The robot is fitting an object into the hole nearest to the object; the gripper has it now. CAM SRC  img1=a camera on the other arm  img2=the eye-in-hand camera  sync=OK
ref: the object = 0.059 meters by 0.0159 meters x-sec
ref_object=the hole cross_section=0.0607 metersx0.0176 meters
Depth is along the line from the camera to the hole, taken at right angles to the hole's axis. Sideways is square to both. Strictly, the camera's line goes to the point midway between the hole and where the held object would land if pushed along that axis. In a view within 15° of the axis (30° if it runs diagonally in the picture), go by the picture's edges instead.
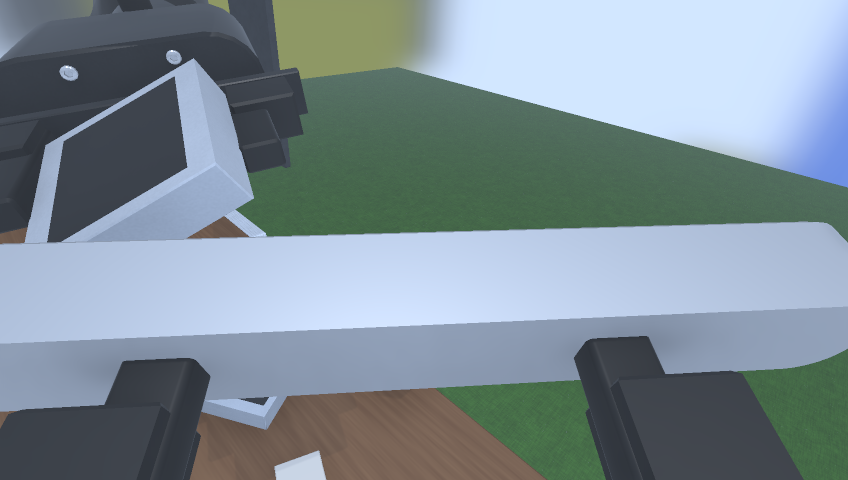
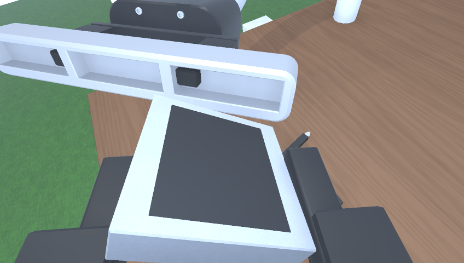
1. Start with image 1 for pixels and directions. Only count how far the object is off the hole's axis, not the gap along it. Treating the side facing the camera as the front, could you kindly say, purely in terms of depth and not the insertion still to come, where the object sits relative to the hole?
Behind it

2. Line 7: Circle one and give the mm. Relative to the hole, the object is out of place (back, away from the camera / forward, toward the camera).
Back, away from the camera, 7.5 mm

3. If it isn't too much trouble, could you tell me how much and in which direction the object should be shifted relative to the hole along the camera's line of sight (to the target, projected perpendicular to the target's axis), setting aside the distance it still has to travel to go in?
7.5 mm toward the camera

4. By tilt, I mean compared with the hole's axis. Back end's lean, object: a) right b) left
b

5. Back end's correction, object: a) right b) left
a

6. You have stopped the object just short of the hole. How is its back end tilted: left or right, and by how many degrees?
Left, 15°

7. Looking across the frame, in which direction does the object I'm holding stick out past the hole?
To the right.

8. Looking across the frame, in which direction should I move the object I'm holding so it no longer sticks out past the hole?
To the left.

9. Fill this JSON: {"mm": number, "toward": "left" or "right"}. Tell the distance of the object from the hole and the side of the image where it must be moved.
{"mm": 5.7, "toward": "left"}

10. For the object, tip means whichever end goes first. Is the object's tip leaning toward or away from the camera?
It's leaning toward the camera.

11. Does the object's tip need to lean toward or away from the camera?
It needs to lean away from the camera.

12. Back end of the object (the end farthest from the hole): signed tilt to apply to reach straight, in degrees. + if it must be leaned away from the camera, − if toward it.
-14°
